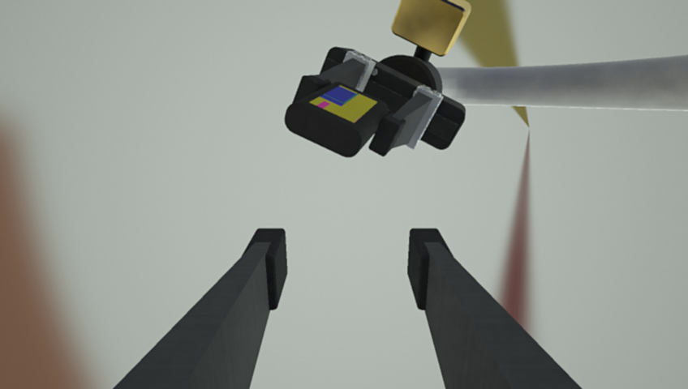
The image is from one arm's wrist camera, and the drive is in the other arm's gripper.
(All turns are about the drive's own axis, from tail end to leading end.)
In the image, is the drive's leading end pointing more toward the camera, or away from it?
Toward
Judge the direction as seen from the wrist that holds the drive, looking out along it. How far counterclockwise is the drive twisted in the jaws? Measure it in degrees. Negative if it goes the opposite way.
-3
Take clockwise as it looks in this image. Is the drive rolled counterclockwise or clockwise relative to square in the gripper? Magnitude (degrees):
Counterclockwise, 3 deg
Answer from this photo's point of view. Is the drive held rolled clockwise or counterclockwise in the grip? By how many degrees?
Counterclockwise, 3 deg
